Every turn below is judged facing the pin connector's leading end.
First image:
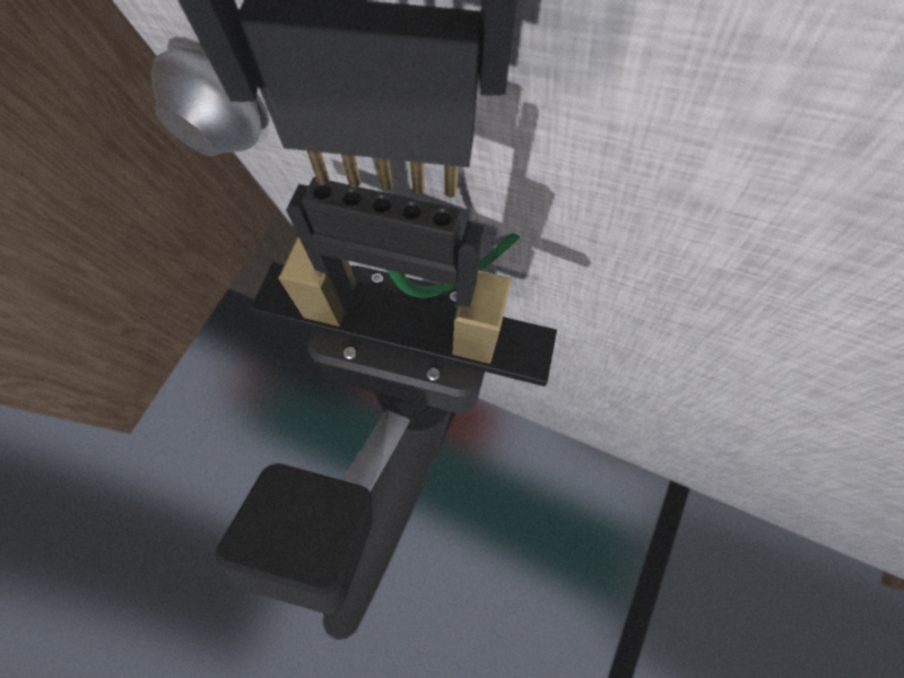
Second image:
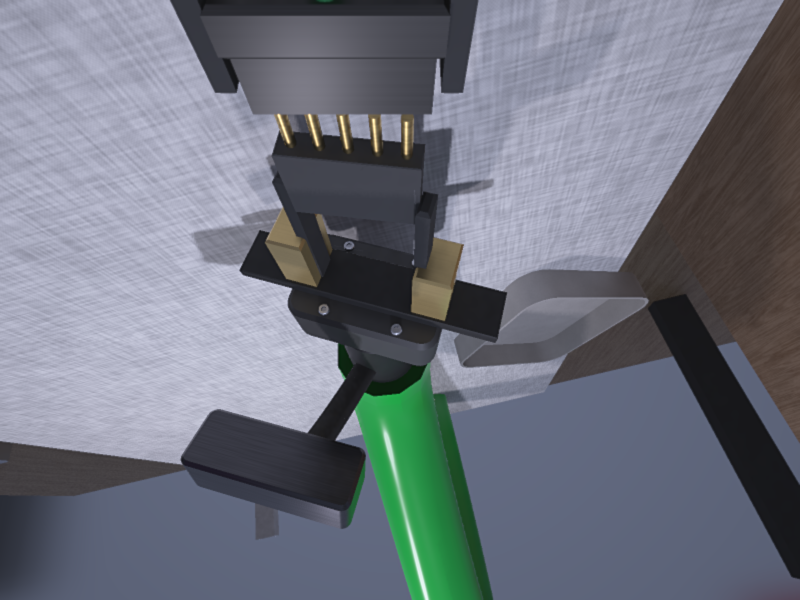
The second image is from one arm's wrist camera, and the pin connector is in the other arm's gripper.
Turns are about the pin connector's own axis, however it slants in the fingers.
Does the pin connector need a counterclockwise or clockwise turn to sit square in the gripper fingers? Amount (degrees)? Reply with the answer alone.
Clockwise, 9°
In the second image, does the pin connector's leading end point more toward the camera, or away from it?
Toward
